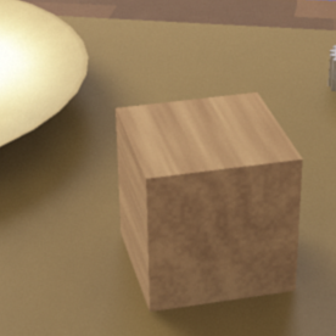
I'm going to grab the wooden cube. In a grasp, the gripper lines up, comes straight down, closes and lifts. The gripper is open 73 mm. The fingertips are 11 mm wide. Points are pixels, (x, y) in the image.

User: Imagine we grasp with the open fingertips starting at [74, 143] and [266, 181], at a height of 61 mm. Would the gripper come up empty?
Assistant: Yes
